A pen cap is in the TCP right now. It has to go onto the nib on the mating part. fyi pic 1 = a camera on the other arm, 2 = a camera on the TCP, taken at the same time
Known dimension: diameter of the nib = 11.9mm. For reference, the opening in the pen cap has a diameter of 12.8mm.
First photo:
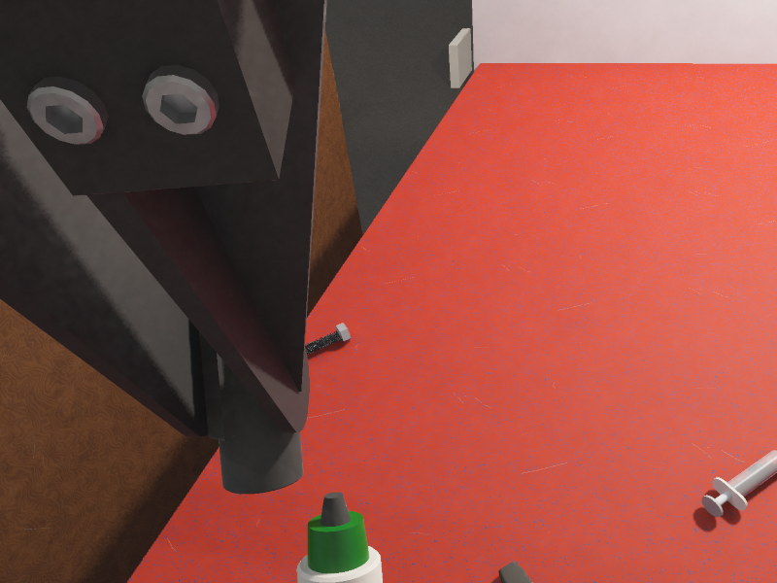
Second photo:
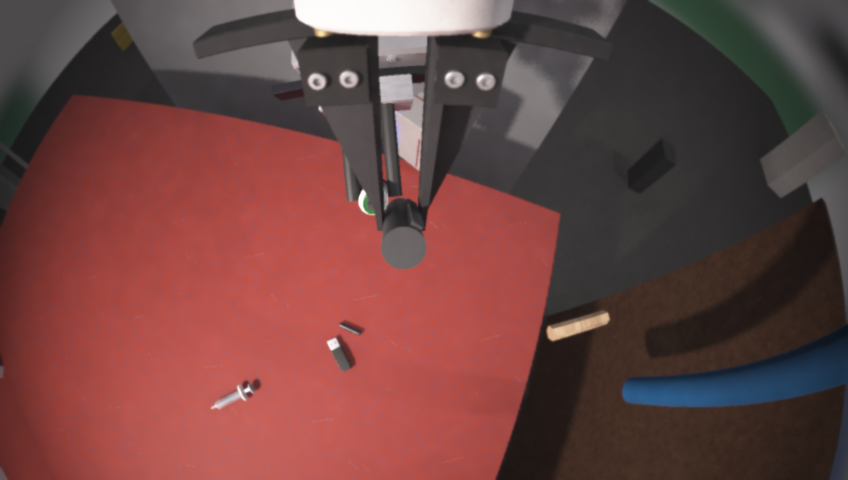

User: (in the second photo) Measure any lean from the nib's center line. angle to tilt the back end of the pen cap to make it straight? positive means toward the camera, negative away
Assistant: -3°
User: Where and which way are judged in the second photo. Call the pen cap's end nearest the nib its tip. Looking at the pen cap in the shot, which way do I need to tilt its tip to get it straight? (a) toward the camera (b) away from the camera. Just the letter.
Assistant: a
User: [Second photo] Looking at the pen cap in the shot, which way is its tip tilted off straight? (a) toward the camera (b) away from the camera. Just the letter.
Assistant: b
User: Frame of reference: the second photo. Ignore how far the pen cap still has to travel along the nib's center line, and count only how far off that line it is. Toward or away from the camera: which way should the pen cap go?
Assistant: Toward the camera
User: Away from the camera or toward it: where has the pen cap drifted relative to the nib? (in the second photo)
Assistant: Away from it
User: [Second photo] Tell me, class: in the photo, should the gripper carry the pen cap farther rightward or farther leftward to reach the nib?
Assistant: It should carry it farther leftward.
